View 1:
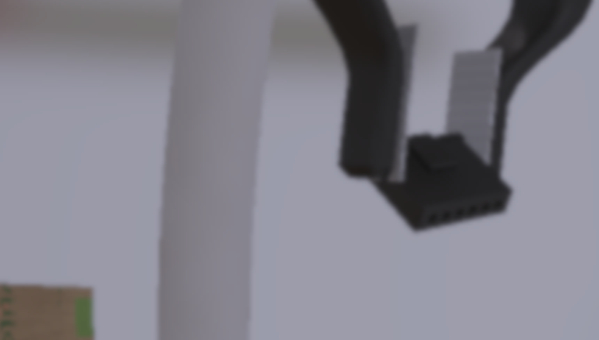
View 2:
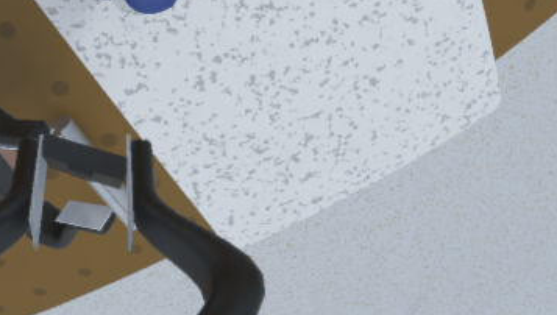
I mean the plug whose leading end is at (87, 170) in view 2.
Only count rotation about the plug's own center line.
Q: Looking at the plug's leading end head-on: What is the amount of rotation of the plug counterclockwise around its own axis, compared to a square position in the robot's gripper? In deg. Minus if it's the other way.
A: 17
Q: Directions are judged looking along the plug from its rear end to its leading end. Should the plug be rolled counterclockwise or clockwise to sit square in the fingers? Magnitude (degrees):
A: 17° counterclockwise
